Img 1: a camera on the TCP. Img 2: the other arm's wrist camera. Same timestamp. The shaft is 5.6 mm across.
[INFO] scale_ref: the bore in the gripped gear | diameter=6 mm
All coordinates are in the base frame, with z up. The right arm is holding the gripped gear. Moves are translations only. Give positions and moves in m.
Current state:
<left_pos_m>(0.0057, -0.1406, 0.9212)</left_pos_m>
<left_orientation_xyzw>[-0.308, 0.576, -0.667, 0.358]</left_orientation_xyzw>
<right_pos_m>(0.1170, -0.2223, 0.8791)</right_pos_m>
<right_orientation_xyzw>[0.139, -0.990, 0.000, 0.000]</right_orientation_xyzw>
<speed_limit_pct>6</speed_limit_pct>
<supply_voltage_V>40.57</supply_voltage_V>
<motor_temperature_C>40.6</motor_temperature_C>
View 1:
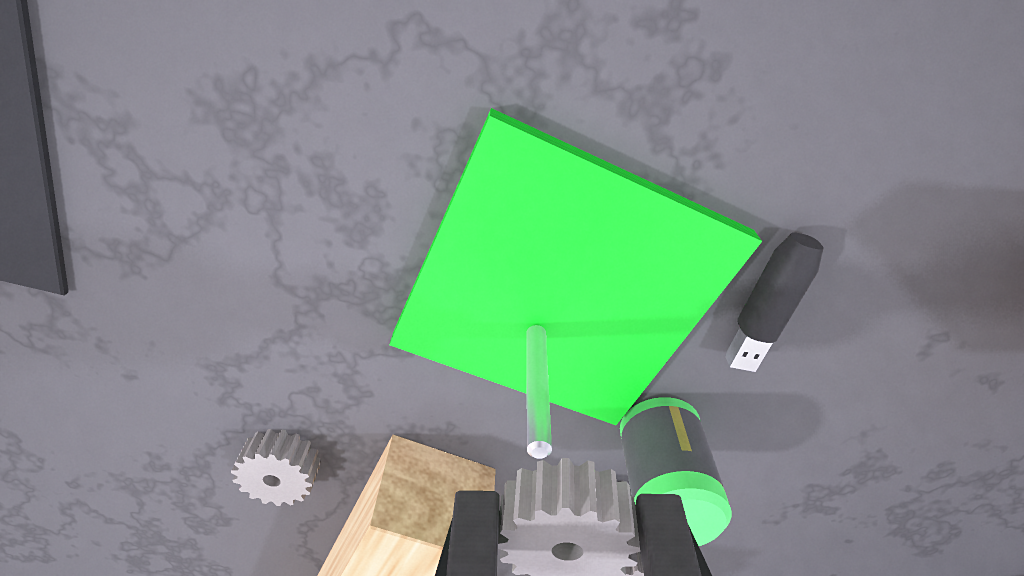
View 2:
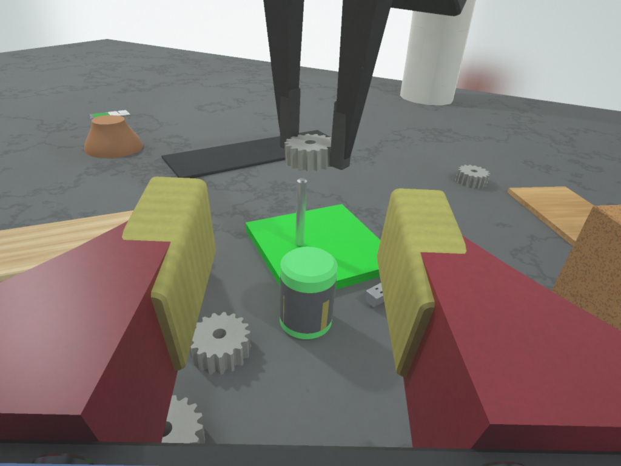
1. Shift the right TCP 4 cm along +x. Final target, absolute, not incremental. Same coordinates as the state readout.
(0.1570, -0.2223, 0.8791)
